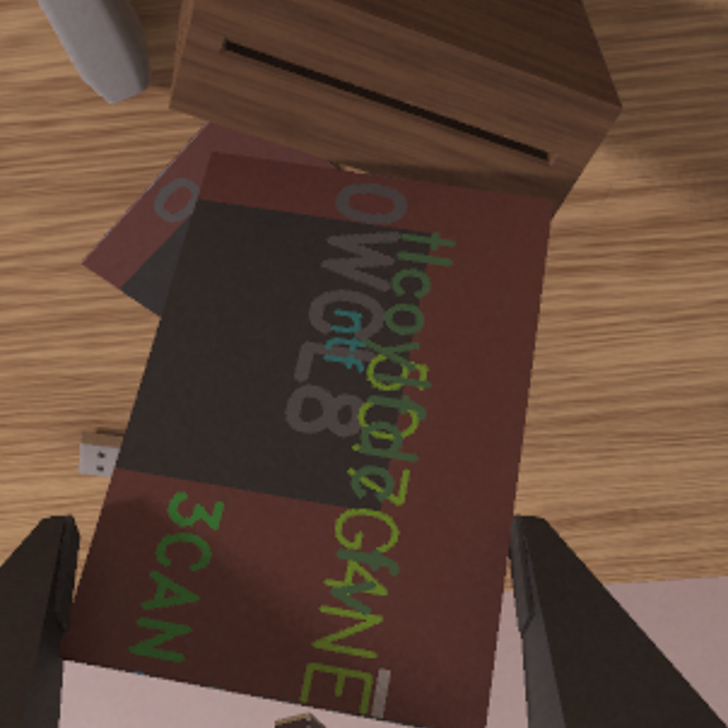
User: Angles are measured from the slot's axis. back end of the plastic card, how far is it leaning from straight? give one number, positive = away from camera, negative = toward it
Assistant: +10°
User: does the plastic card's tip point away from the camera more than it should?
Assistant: no
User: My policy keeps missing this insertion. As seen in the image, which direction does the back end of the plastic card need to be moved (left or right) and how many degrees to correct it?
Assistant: Right, 14 degrees
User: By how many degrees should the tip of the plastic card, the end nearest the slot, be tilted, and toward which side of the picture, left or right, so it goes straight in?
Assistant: 14° to the left
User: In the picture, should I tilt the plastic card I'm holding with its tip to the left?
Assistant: Yes
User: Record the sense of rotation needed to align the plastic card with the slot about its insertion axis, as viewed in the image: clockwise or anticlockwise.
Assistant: clockwise
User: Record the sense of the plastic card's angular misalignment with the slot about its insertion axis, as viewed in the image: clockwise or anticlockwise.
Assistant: anticlockwise
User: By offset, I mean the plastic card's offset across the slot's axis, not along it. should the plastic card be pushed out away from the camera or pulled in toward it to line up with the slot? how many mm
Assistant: pulled in toward the camera, 7.5 mm
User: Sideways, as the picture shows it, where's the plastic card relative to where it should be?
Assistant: Too far left
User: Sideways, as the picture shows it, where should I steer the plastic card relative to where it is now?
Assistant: Further right
